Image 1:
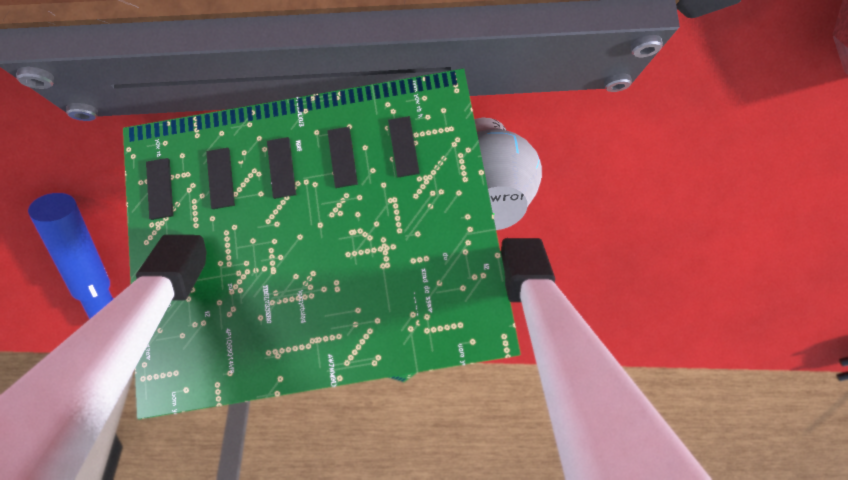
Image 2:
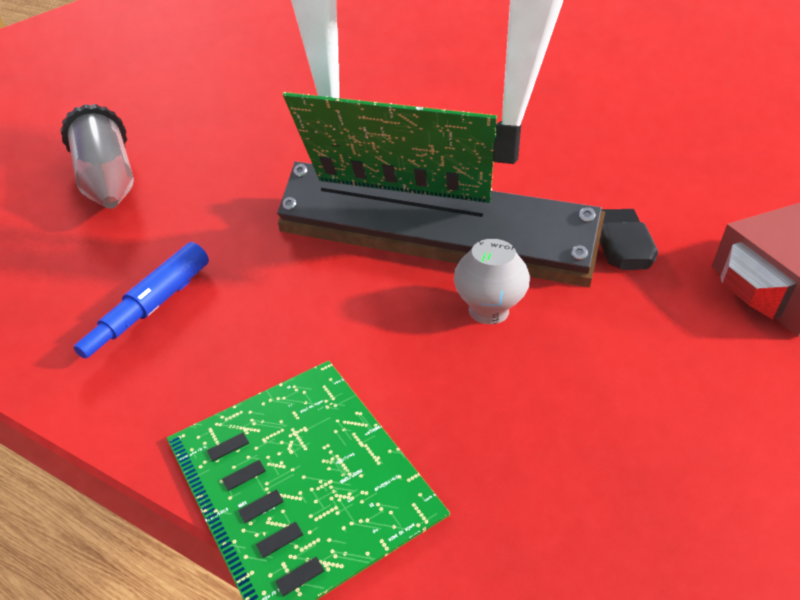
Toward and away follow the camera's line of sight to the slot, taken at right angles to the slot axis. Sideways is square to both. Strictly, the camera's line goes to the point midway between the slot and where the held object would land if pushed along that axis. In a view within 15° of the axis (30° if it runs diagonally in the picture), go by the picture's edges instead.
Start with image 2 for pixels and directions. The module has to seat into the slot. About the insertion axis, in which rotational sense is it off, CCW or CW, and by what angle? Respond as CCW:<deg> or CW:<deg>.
CCW:4.1

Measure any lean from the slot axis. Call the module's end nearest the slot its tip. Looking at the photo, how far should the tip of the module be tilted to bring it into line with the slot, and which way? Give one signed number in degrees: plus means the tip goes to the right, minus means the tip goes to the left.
5.3°

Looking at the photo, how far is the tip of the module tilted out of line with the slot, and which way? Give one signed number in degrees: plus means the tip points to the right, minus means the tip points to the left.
-5.3°

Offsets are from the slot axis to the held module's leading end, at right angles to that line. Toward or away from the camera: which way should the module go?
Toward the camera

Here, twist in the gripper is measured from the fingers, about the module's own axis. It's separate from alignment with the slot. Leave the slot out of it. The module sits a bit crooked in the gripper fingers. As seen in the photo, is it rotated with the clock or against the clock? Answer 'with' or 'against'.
against

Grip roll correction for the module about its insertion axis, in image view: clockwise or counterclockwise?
clockwise

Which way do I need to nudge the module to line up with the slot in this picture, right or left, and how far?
Left, 3.9 mm

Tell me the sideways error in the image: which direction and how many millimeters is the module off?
Right, 3.9 mm
